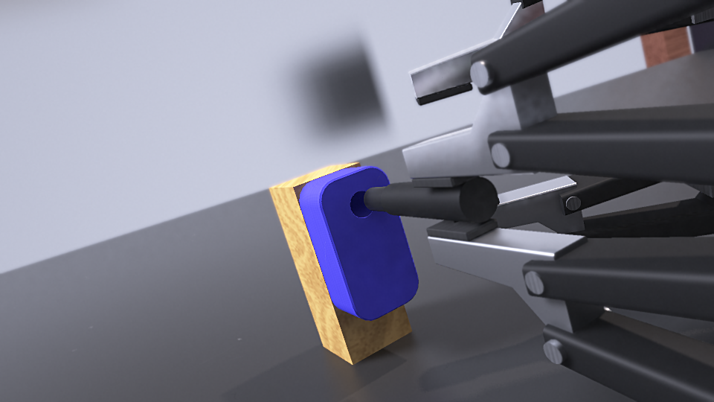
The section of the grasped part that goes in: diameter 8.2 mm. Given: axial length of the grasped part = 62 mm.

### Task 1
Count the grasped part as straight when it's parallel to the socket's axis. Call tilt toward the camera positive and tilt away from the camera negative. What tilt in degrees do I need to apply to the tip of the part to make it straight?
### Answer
+7°
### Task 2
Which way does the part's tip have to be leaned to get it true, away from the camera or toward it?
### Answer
Toward
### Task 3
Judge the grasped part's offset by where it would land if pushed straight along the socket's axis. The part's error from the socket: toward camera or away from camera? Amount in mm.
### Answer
Away from camera, 3.7 mm.
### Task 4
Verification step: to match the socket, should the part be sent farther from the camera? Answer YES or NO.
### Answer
NO
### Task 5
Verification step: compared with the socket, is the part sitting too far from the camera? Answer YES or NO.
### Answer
YES
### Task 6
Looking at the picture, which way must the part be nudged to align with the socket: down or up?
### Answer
Down
